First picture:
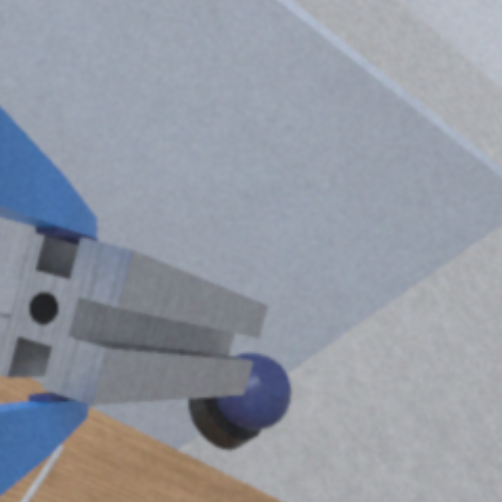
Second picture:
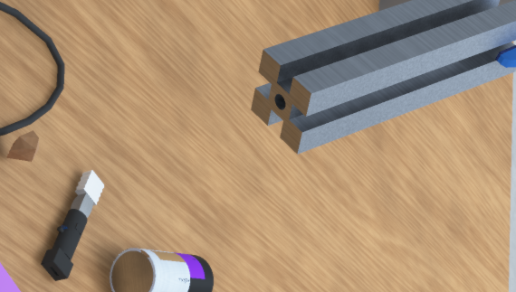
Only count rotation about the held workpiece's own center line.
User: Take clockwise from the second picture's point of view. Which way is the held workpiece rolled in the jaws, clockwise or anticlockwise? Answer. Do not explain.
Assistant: anticlockwise

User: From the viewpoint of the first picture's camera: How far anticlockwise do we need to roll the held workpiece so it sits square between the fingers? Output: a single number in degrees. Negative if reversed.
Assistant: 12.2

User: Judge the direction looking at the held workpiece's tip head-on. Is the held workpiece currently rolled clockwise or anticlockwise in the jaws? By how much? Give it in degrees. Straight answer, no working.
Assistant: 12.2° anticlockwise
